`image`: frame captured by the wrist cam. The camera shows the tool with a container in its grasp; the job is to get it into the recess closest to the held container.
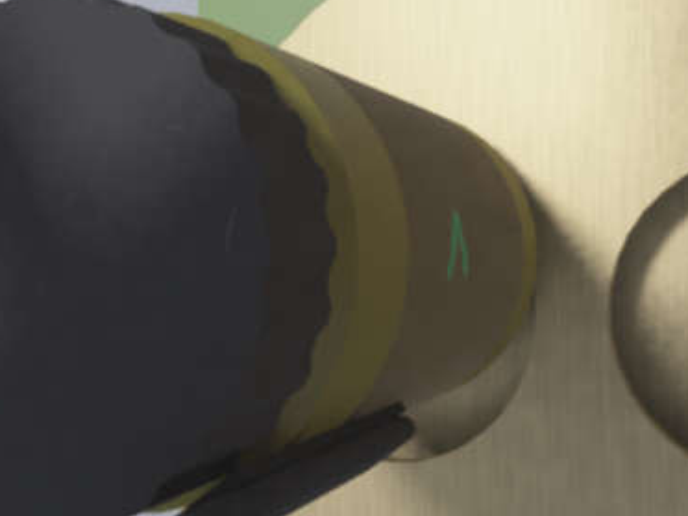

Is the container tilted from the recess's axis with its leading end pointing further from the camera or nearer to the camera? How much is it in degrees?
0.0°

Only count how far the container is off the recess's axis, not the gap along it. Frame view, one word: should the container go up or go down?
down

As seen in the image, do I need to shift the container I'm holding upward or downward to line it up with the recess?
downward

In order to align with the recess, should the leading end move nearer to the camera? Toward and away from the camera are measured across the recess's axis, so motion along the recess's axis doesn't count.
no

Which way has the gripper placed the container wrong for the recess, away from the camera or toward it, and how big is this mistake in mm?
Toward the camera, 3.0 mm.
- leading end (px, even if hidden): (400, 253)
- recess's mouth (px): (393, 312)
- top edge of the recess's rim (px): (382, 166)
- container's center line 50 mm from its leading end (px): (250, 255)
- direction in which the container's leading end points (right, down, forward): [0.28, 0.08, 0.96]
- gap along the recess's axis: 1.6 mm
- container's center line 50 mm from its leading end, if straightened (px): (250, 255)
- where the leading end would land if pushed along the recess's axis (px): (404, 253)
